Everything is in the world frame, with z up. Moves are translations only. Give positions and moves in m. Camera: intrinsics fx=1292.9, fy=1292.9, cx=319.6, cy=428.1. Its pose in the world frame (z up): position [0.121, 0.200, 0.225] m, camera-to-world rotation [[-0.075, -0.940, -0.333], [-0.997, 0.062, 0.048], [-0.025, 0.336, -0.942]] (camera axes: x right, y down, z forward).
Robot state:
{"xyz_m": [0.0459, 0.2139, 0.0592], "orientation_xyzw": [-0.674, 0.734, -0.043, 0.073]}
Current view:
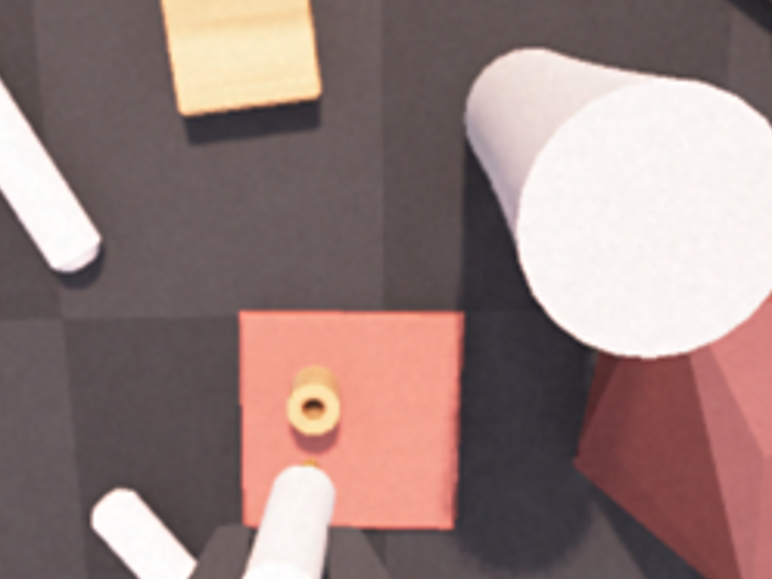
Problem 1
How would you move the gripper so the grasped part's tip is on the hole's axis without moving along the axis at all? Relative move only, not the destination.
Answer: [0.0041, -0.0001, 0.0000]
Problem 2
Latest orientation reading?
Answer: [-0.674, 0.734, -0.043, 0.073]
